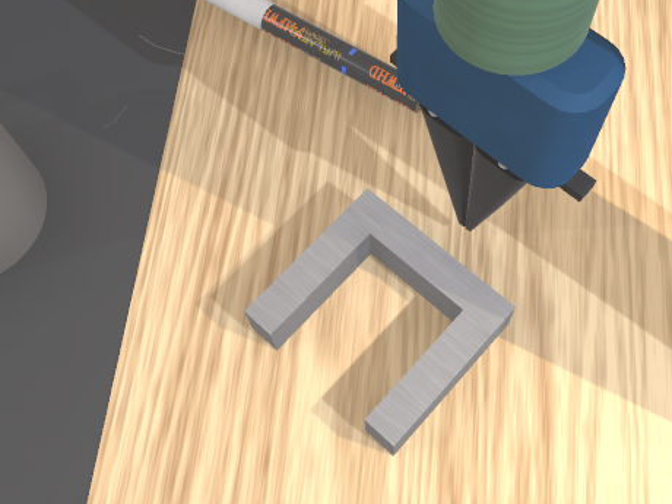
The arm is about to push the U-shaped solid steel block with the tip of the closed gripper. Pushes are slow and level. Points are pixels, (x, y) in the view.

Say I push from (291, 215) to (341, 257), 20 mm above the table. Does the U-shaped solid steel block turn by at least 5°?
No.
